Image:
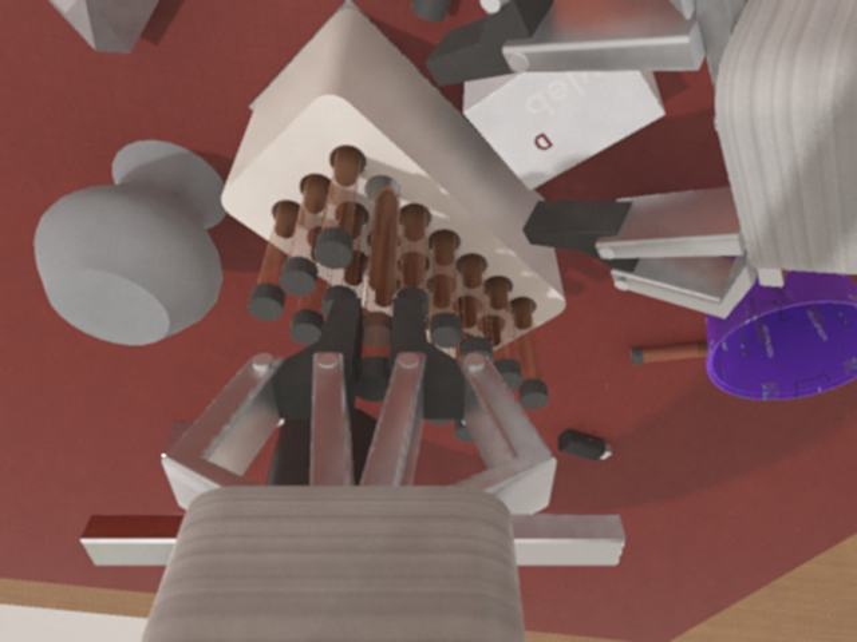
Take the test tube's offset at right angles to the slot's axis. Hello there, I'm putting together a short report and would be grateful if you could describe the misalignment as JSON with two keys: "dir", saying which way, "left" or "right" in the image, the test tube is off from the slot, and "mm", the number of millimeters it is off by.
{"dir": "right", "mm": 1.9}
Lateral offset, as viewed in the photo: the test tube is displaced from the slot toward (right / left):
Right
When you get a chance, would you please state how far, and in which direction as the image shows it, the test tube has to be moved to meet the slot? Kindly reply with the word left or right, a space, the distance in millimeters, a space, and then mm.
left 1.9 mm
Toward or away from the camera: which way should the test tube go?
Away from the camera
